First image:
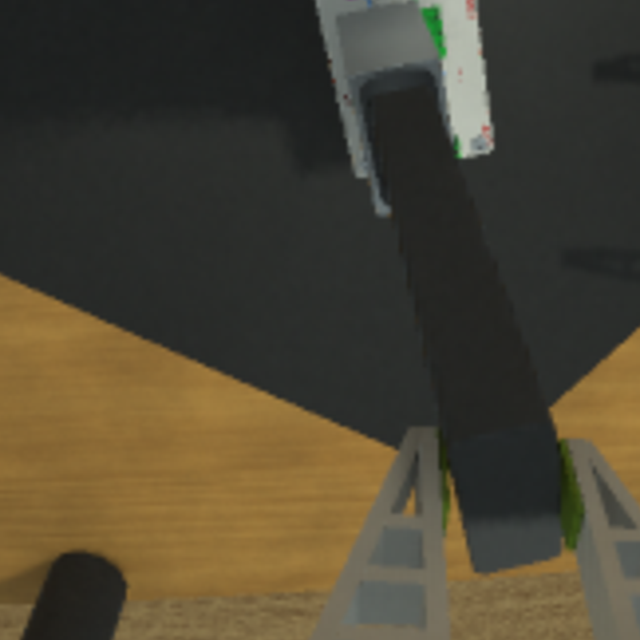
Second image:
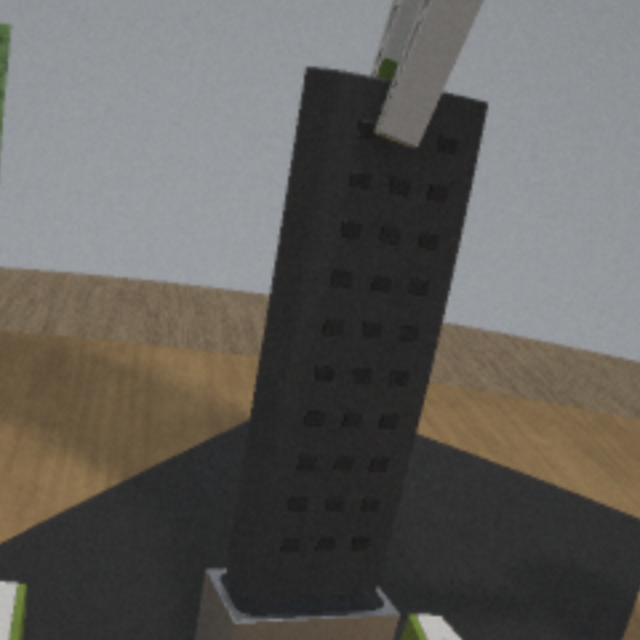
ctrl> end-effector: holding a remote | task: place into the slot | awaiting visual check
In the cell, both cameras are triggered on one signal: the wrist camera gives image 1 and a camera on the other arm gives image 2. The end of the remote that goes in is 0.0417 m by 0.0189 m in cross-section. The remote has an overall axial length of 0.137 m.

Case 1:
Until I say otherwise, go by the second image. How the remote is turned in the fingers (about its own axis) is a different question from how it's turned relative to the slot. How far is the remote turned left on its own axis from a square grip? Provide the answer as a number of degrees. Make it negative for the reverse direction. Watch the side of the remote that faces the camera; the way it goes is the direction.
-15.3

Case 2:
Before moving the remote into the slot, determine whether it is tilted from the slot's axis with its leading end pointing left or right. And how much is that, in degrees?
Left, 0.1°

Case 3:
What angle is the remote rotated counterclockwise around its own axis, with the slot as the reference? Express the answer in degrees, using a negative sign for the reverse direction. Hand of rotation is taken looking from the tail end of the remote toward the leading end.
0.0

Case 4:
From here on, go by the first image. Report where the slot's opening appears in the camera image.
(407, 140)

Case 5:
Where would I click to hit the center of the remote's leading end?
(409, 149)

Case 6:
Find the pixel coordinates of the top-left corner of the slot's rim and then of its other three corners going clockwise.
(355, 82), (434, 66), (454, 195), (383, 210)

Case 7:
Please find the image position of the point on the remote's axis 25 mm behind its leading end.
(421, 191)

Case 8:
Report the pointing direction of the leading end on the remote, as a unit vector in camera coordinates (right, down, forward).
[-0.19, -0.73, 0.66]

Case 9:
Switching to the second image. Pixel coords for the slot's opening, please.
(302, 590)

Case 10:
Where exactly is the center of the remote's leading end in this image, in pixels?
(301, 579)

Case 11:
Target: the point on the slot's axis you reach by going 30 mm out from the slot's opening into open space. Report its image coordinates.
(323, 497)

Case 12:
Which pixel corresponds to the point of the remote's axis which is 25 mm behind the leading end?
(317, 501)

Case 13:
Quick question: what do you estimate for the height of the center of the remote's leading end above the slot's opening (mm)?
3.7 mm

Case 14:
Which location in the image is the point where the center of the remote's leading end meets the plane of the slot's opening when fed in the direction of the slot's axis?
(298, 590)

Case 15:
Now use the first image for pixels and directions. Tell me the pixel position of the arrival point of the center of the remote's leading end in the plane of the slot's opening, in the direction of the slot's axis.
(407, 144)
